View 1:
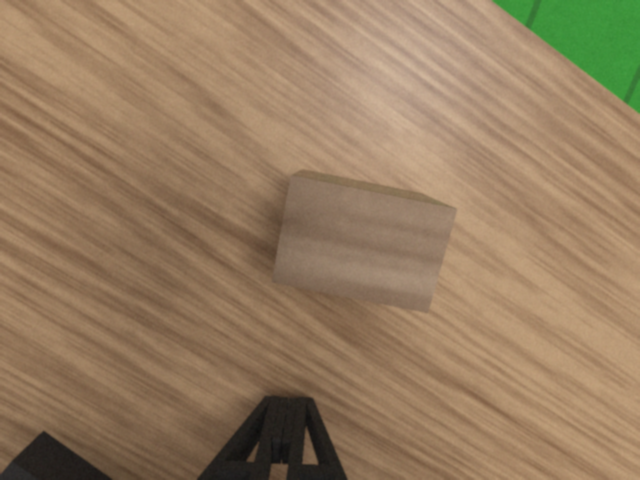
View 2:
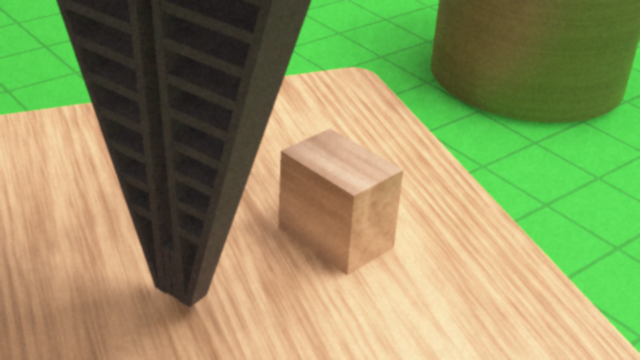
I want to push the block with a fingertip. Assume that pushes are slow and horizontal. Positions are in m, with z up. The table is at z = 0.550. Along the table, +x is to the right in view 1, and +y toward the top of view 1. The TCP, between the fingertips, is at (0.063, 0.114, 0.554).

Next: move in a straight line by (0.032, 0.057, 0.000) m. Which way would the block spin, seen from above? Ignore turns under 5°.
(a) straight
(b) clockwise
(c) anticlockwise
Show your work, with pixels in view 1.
The push goes from (289, 407) to (417, 205).
In view 1, it goes mostly up.
The center of mass is at (356, 231). Projected to the push's height, it's at (354, 223).
The push's line passes right of the center of mass.
Pushing up, right of the center of mass, turns it counterclockwise.
Answer: c
